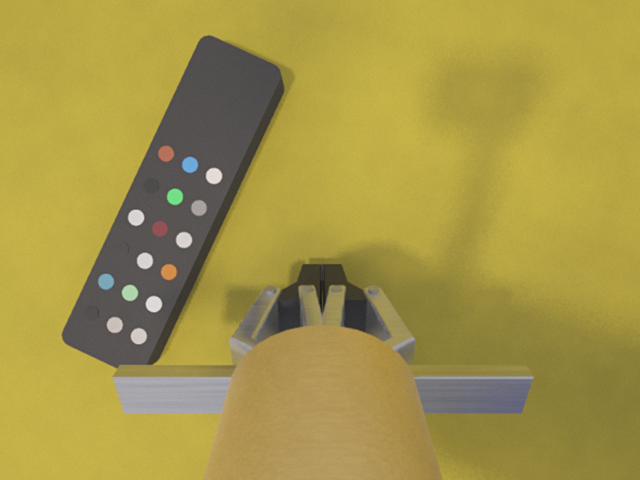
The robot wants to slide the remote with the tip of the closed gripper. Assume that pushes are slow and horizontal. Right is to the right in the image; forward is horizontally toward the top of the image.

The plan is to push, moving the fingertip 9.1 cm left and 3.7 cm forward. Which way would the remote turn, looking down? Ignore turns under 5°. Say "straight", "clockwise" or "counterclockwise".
clockwise

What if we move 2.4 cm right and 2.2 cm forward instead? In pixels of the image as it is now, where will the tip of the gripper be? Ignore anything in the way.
(371, 234)

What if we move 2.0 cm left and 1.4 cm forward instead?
(279, 250)

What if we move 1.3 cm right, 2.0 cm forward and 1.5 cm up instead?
(351, 239)
